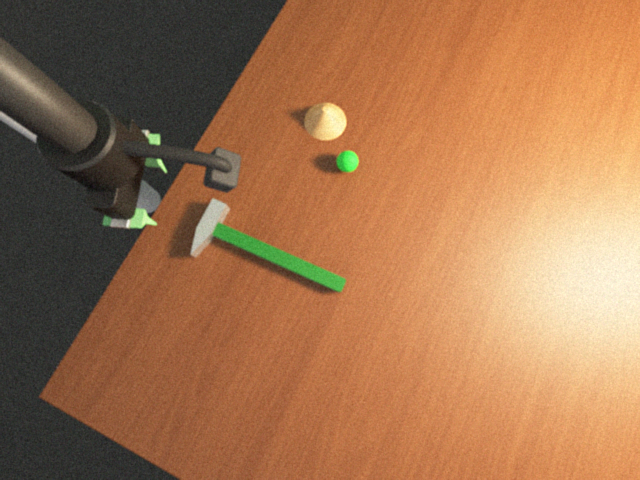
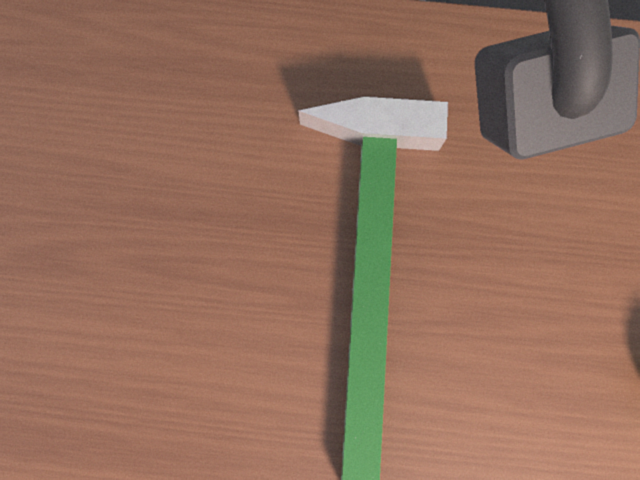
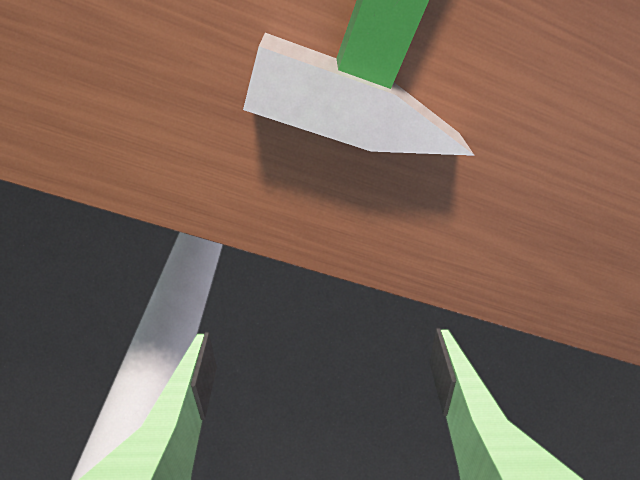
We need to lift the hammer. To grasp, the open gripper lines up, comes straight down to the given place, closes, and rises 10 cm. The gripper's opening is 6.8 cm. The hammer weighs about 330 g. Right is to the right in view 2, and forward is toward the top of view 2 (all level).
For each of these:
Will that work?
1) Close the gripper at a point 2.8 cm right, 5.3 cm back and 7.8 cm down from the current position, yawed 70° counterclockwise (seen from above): Yes
